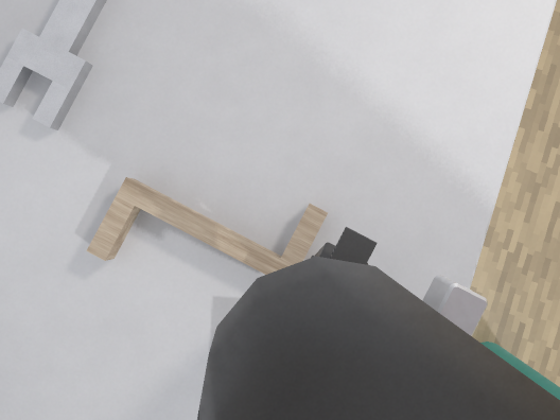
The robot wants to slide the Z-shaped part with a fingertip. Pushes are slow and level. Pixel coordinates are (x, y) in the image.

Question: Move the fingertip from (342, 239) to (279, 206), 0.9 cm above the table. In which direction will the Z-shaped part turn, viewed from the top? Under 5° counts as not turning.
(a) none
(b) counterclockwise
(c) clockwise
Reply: b
